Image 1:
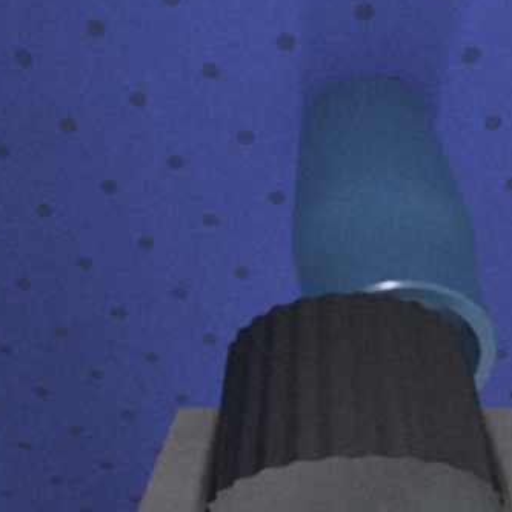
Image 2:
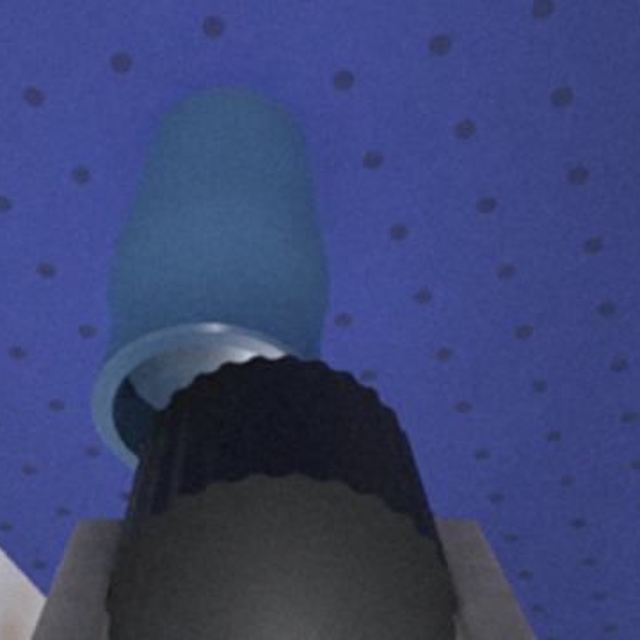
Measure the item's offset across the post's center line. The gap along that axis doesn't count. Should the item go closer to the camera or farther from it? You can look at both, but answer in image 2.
Closer
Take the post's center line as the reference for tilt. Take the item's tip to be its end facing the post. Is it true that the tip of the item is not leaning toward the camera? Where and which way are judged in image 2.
Yes
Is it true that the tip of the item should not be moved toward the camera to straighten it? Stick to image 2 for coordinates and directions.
No
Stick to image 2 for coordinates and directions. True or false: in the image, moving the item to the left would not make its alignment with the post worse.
True
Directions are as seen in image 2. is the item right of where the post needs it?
yes
